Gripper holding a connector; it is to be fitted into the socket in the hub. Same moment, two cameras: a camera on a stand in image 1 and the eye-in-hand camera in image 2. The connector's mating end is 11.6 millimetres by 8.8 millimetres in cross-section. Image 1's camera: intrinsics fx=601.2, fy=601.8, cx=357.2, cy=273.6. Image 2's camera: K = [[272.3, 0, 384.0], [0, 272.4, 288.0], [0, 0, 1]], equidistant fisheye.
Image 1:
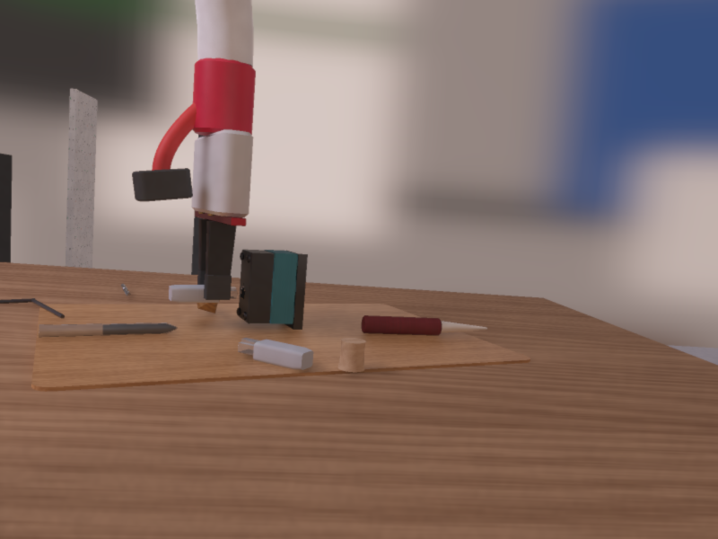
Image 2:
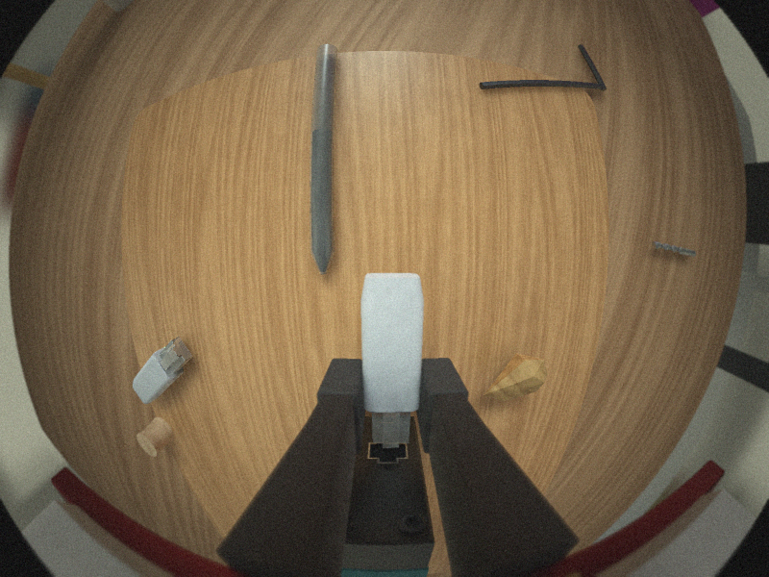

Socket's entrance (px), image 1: (242, 294)
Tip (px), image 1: (235, 293)
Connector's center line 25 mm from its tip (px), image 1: (205, 293)
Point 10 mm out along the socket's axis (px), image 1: (231, 294)
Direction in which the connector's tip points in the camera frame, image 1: [0.89, 0.02, 0.45]
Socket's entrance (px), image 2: (387, 450)
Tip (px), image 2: (390, 437)
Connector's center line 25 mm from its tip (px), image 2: (391, 373)
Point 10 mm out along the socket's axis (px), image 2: (387, 429)
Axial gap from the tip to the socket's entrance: 6.2 mm
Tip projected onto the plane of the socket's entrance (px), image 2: (390, 450)
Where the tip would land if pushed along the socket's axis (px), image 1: (242, 293)
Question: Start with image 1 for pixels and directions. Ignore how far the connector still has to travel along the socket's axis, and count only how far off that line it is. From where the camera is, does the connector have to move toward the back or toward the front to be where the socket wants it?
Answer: front
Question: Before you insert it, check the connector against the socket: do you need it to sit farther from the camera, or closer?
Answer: Closer
